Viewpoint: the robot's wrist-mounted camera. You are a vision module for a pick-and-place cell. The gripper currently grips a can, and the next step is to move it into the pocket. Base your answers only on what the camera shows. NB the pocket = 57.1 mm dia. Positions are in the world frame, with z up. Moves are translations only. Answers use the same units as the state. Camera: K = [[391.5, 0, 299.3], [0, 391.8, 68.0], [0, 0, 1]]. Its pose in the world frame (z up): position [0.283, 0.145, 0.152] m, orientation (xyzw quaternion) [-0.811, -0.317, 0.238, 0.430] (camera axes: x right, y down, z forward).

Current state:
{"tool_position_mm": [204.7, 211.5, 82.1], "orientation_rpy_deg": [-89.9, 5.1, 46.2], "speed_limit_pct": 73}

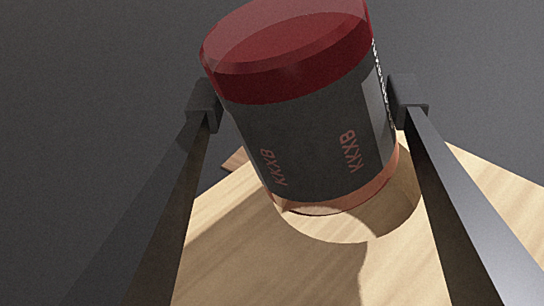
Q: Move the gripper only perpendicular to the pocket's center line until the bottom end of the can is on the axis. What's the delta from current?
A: [-1.7, 8.3, 0.0]
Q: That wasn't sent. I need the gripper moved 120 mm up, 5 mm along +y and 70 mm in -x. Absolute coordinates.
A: [134.7, 216.5, 202.1]
